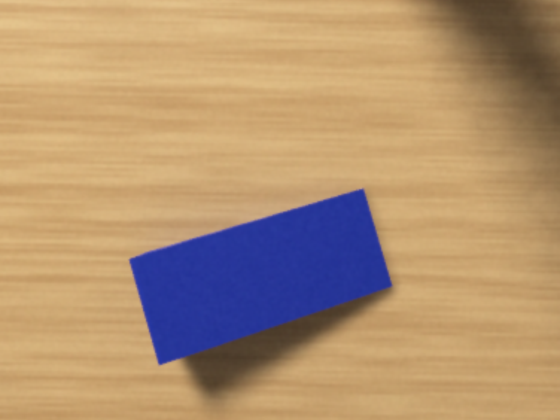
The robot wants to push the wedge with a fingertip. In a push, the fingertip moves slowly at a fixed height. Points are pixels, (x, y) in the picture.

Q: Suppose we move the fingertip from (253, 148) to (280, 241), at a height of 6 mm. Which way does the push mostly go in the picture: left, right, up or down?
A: down

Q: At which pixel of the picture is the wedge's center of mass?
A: (236, 280)

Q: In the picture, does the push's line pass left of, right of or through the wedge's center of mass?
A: Right of it

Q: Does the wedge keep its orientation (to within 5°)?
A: No.
